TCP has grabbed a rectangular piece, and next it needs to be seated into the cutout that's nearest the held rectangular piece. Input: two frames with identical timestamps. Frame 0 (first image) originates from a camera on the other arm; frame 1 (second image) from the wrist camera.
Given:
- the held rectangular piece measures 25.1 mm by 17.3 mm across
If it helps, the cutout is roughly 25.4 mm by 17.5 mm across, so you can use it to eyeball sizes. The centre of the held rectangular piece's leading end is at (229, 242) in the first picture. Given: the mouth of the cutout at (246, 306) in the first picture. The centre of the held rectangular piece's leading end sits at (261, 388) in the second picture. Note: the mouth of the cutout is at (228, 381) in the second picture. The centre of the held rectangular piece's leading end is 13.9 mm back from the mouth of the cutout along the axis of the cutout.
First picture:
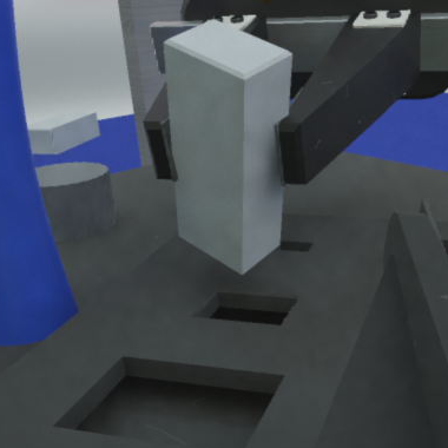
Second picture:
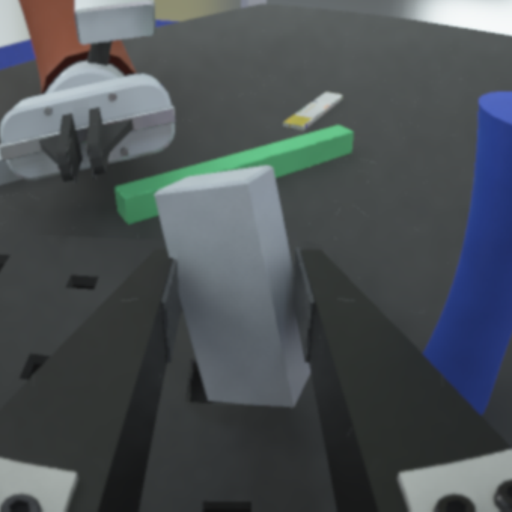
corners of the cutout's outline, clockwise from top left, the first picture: (217, 289), (297, 296), (279, 324), (194, 315)
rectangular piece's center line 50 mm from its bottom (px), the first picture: (228, 92)
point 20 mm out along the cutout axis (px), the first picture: (241, 241)
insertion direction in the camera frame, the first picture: [0.04, 0.91, 0.41]
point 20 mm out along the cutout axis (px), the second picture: (228, 340)
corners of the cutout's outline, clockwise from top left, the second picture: (191, 360), (267, 361), (269, 402), (187, 401)
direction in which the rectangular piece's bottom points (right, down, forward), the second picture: [0.20, 0.98, 0.06]
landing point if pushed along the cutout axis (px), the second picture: (259, 414)
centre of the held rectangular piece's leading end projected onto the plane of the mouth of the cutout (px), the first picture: (233, 284)
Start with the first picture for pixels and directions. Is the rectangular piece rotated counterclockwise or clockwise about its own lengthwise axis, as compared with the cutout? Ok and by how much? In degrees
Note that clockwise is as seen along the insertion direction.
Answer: clockwise, 21°
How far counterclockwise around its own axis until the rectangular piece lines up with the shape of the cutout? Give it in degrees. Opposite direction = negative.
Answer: 21
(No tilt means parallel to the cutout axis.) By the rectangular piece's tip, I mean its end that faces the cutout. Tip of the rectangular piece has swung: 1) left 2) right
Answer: 1
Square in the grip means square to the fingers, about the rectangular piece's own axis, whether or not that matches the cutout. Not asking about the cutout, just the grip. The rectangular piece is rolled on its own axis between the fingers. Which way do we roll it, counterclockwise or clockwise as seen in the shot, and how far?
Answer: Counterclockwise, 23°
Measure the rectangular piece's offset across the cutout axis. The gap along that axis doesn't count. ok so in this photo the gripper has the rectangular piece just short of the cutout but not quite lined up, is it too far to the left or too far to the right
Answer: too far to the left
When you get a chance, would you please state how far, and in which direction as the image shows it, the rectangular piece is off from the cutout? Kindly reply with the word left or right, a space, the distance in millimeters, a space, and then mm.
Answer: left 4 mm
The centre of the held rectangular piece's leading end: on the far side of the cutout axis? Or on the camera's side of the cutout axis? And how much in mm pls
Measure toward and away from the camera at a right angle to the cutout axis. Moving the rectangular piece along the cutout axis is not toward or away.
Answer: far side, 16 mm
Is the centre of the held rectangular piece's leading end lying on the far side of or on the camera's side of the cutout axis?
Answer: far side
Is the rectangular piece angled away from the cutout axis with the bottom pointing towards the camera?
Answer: no
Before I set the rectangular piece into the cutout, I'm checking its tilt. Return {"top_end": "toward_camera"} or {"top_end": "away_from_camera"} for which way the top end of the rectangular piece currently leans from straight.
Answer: {"top_end": "toward_camera"}
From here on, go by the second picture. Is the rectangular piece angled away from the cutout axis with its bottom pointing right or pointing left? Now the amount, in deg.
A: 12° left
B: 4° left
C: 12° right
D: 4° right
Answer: C
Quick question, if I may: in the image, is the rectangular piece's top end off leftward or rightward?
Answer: It is off 12° leftward.
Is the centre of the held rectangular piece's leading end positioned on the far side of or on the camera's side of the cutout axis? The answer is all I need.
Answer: camera's side
